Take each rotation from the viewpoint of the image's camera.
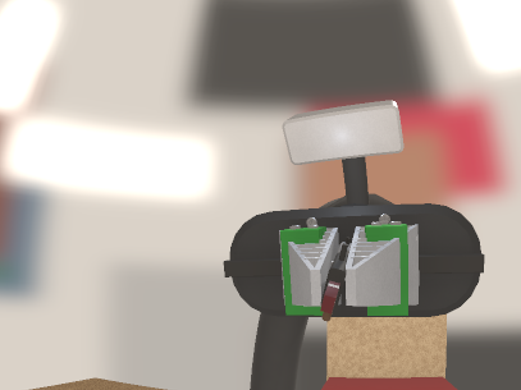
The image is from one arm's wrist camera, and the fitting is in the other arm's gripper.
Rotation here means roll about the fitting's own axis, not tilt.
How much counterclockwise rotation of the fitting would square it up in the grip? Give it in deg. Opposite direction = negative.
18

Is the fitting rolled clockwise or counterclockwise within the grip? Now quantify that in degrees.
Clockwise, 18 deg
